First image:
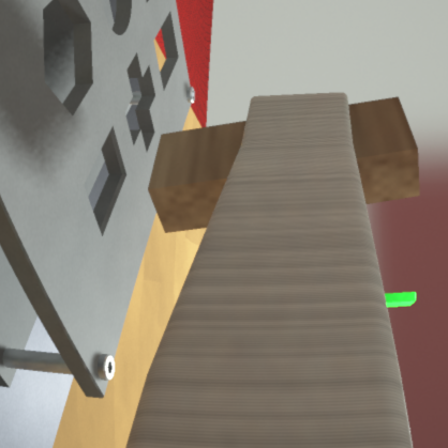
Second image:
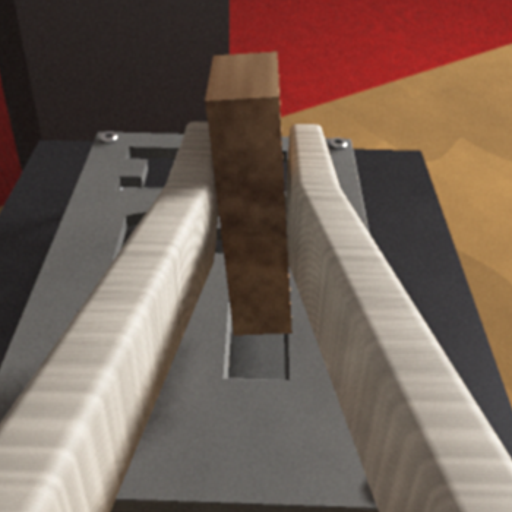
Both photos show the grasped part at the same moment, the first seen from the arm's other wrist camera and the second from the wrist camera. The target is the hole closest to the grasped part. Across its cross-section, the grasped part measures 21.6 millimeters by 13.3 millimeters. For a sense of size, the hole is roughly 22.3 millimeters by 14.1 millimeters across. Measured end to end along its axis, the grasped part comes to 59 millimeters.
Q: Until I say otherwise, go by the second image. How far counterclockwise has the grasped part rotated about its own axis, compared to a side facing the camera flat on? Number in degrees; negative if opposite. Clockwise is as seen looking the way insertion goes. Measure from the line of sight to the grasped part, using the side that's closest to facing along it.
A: -4
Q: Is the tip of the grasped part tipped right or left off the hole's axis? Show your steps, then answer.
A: Tip at [262, 300]
50 mm back along its center line: [247, 115]
If it were straight, that would be at [269, 123]
The difference has a component of 22.8 px left
At about 5.04 px/mm, that's 22.8 / 5.04 = 4.5 mm
Its back end leans asin(4.5 / 50) = 5° that way, so its tip points right
Answer: Right
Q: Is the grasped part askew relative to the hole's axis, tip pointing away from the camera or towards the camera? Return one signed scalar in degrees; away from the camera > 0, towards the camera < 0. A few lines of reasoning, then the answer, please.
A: If it were straight, the grasped part would be seen about 42° from end-on
It's seen about 47° from end-on
Its back end leans 47 - 42 = 5° away from the camera, so its tip points towards the camera
Answer: -5
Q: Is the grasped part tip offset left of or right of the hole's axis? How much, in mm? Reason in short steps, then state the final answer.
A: Tip at [262, 300], hole at [257, 338]
Gap along the axis ≈ 14.2 mm
Pushed straight in, it lands at [261, 339]
Its miss has a component of 4.0 px right
Scale that way ≈ 3.96 px/mm
Offset = 4.0 / 3.96 = 1.0 mm
Answer: Right, 1.0 mm
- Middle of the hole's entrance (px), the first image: [107, 179]
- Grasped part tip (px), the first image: [162, 182]
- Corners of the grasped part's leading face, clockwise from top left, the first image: [161, 134], [175, 175], [165, 233], [147, 189]
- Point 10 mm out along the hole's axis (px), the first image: [145, 178]
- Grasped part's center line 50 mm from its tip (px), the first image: [371, 150]
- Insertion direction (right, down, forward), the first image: [-1.00, 0.04, 0.05]
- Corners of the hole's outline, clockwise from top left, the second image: [231, 304], [284, 305], [286, 377], [227, 375]
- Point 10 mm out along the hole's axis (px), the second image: [258, 311]
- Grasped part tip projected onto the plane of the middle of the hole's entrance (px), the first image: [108, 183]
